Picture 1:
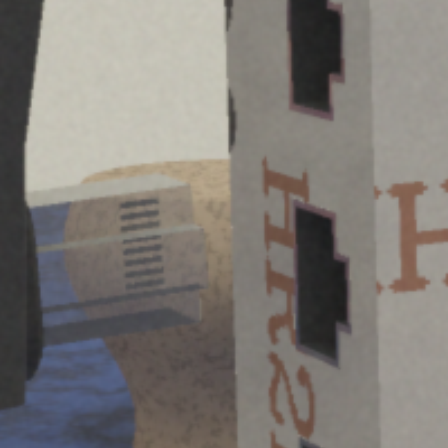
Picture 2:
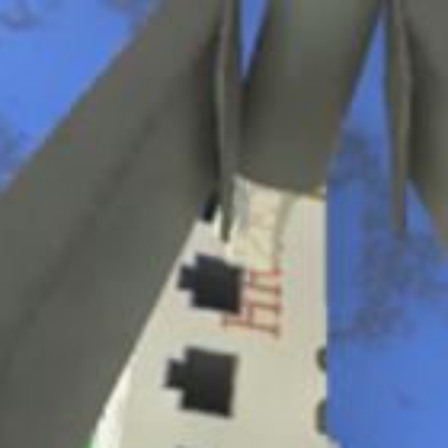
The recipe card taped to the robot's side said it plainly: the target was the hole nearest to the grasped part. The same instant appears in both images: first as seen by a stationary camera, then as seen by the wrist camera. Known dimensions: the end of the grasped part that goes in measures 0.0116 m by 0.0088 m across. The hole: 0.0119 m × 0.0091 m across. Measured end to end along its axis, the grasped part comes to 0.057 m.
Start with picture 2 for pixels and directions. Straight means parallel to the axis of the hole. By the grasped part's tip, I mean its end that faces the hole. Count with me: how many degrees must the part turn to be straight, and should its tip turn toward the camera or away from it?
2.6 degrees, away from the camera.

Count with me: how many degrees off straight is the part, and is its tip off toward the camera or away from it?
2.6 degrees, toward the camera.

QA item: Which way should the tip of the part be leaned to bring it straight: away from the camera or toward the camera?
The tip should be leaned 2.6° away from the camera.

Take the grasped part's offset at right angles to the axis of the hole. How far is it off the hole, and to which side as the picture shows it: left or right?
2.9 mm to the right

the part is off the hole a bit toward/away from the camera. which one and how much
toward, 3.4 mm
